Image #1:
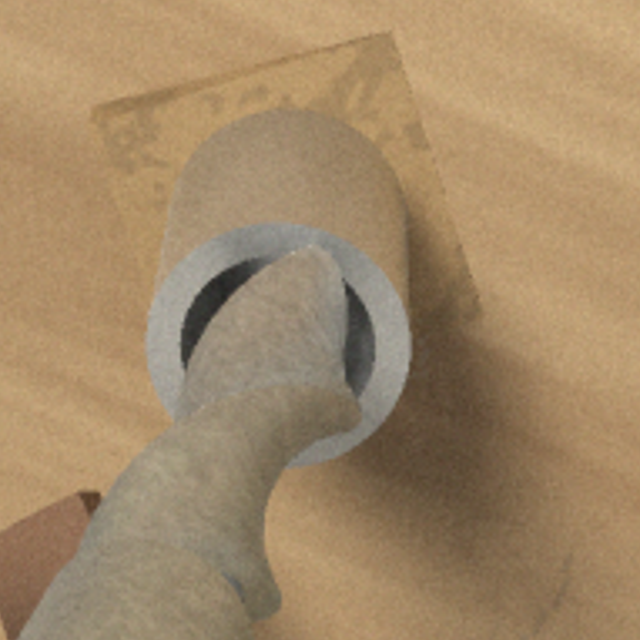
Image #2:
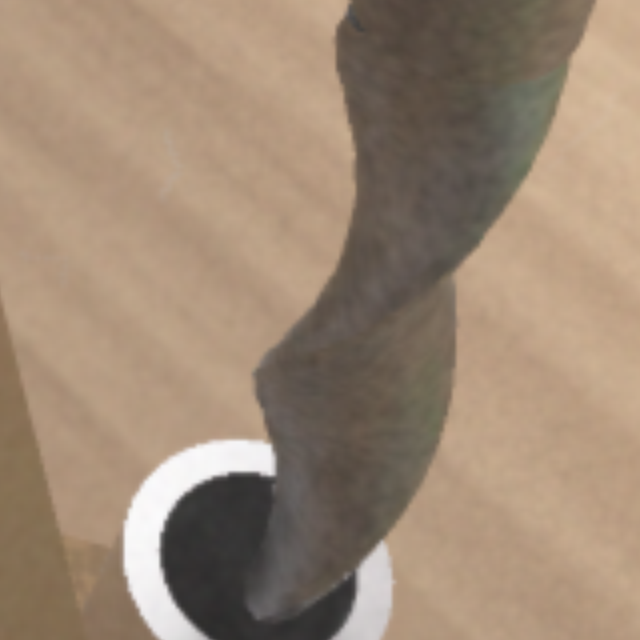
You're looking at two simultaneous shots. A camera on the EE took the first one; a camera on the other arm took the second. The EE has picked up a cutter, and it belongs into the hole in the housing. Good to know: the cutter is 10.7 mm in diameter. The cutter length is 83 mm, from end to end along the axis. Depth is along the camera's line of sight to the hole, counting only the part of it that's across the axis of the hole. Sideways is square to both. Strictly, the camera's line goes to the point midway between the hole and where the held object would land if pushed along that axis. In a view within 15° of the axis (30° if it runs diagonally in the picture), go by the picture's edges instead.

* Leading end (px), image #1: (308, 325)
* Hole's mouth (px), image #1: (277, 347)
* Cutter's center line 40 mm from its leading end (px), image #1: (174, 586)
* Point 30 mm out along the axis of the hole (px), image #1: (260, 555)
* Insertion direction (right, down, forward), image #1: [0.07, -0.39, 0.92]
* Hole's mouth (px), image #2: (258, 563)
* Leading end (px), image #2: (301, 556)
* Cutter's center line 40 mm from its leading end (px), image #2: (437, 98)
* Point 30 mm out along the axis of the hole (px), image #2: (418, 298)
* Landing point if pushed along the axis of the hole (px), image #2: (299, 560)
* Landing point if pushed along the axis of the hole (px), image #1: (308, 322)

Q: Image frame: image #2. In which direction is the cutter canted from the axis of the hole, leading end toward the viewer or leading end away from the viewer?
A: Toward

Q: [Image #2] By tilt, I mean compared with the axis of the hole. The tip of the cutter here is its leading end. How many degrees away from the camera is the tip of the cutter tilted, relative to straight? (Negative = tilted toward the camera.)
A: -2°

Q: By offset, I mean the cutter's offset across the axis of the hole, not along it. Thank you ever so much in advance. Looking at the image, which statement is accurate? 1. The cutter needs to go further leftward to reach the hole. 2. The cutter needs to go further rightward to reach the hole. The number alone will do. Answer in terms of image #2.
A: 1

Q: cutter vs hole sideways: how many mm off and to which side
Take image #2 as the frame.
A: 2 mm, right

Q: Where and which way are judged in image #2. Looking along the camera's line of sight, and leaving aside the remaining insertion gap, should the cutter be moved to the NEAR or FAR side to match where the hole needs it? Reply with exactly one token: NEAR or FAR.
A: NEAR

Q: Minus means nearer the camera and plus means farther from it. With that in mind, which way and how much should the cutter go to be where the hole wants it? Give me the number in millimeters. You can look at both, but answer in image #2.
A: -2 mm
